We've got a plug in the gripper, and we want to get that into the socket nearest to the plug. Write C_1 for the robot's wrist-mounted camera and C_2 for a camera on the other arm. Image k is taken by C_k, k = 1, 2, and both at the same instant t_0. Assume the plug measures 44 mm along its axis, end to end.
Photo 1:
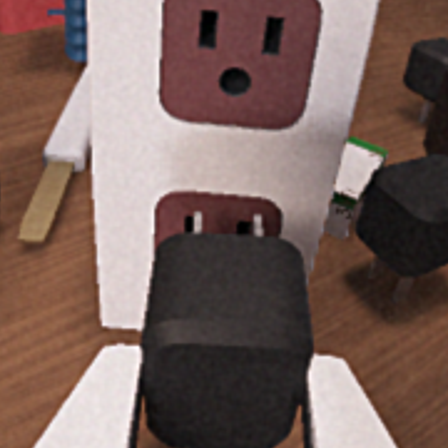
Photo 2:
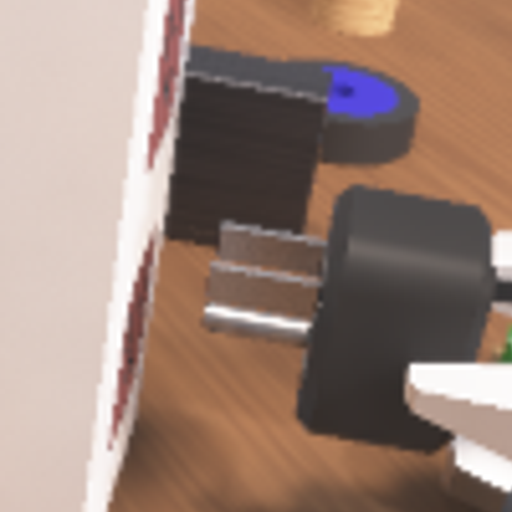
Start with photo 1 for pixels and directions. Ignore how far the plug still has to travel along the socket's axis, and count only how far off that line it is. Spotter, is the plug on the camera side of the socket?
Yes

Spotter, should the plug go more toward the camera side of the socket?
No

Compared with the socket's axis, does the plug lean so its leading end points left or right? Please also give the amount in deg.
0 degrees

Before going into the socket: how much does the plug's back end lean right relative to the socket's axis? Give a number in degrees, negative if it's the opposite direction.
0
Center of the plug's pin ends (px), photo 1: (226, 242)
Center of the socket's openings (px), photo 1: (215, 247)
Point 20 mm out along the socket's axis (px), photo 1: (212, 304)
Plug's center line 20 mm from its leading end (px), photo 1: (224, 306)
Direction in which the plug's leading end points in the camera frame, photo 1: [0.06, -0.72, 0.69]
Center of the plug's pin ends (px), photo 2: (209, 286)
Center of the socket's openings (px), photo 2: (133, 336)
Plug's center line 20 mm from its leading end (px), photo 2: (329, 308)
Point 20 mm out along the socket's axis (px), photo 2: (251, 358)
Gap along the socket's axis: 11.0 mm
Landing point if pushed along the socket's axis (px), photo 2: (143, 274)
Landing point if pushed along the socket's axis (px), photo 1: (226, 212)

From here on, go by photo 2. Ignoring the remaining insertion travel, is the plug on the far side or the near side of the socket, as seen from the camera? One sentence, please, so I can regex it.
It is on the near side.

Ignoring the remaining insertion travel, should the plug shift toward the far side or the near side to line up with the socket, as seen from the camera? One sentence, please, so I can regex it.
It should shift toward the far side.
